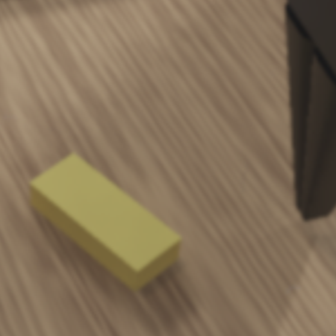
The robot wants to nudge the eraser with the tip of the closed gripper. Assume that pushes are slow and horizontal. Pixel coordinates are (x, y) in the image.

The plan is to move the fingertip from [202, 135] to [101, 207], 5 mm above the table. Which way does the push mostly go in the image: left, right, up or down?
left

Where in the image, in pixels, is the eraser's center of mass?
[103, 220]

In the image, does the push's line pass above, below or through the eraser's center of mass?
Above it

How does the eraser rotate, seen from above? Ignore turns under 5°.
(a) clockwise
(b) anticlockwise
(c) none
b
